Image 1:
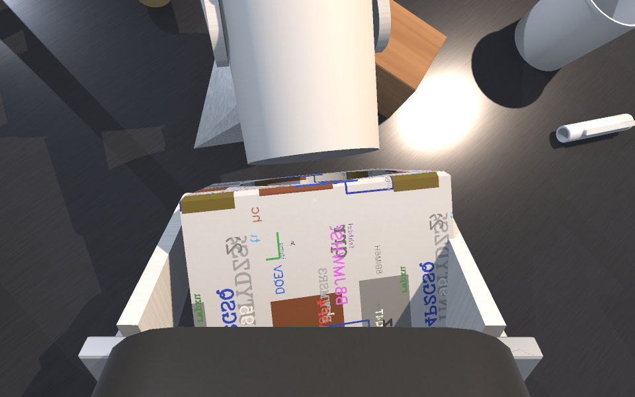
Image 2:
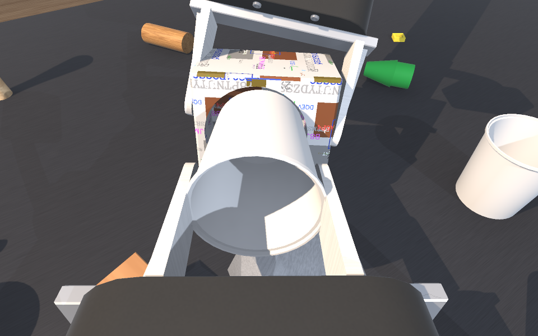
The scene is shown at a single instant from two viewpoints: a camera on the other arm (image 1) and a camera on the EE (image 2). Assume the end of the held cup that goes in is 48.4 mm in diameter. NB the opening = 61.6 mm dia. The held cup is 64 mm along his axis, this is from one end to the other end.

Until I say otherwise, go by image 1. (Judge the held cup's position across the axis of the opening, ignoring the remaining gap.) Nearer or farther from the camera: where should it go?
farther

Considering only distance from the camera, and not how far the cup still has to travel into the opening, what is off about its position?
It is too close to the camera

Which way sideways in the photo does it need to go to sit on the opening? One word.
right

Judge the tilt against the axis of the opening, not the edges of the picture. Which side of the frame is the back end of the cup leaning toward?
Left

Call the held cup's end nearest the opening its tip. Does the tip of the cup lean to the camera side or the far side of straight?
It leans to the camera side, by 3°.
